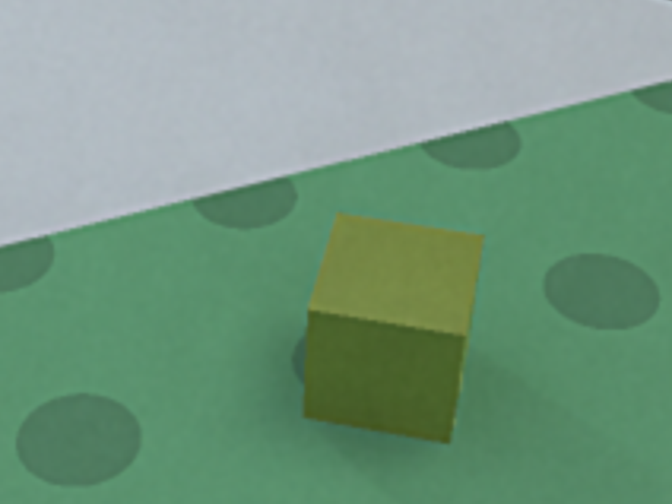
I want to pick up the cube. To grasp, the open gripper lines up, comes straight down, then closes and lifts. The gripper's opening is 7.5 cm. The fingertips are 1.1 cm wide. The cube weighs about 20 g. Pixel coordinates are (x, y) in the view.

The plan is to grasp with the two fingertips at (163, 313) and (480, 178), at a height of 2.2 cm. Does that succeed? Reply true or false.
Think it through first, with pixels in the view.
Way in: clear.
The fingers overlap it by 0.6 cm from their tips.
They meet a corner or a slope.
That's too steep for friction to hold.
Answer: false
